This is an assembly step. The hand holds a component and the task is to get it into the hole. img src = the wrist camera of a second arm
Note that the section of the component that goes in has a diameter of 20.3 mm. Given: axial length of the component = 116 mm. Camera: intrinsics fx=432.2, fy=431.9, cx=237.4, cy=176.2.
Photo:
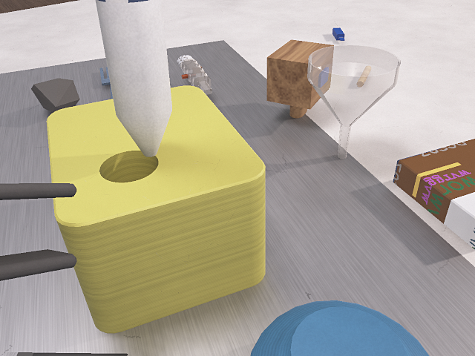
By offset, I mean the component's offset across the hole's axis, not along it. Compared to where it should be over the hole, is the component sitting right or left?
right
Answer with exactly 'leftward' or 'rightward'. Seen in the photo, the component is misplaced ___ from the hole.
rightward
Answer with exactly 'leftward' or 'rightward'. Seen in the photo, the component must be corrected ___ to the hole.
leftward
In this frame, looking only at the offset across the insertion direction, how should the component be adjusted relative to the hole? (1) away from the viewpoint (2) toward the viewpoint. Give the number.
2
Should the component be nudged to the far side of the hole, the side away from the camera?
No
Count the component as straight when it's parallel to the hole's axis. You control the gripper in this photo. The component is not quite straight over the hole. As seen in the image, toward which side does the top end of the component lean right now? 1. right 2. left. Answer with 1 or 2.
1
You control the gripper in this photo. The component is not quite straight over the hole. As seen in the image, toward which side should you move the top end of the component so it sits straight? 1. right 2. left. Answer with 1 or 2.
2
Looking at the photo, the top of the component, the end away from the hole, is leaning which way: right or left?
right
